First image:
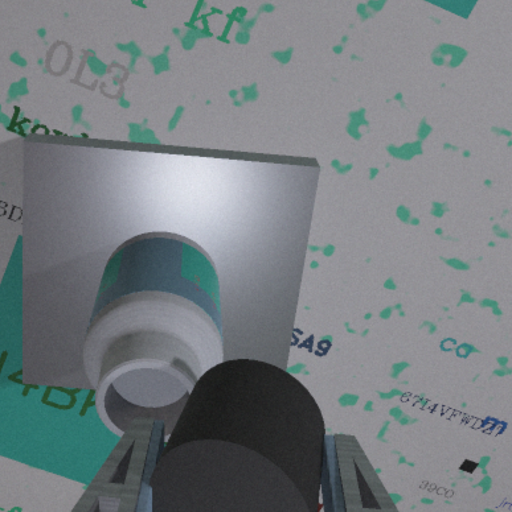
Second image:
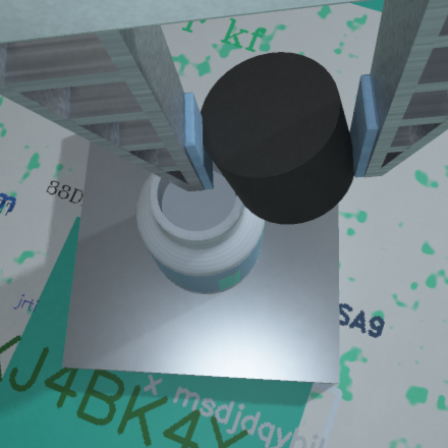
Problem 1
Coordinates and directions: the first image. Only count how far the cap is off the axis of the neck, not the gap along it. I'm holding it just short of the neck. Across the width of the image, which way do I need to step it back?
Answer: To the left.
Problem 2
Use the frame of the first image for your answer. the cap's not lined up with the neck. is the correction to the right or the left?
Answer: to the left
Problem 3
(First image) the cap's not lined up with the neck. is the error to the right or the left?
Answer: to the right
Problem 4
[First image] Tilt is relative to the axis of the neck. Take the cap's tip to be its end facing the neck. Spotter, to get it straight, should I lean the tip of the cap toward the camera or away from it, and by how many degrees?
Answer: Toward the camera, 8°
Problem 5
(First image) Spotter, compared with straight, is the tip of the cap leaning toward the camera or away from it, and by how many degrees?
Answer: Away from the camera, 8°
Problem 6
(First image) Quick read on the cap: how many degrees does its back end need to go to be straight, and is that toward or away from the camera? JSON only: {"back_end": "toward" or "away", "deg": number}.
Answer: {"back_end": "away", "deg": 8}
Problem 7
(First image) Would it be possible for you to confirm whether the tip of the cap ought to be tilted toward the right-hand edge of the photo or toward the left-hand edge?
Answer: It ought to be tilted toward the left-hand edge.
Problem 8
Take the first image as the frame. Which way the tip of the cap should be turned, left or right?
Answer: It should be turned to the left.
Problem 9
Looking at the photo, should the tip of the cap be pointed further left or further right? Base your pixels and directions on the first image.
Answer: It should be pointed further left.
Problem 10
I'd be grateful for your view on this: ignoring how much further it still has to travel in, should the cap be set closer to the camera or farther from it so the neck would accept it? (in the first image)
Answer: farther
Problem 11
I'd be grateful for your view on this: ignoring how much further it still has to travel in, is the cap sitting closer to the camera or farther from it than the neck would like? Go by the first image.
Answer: closer
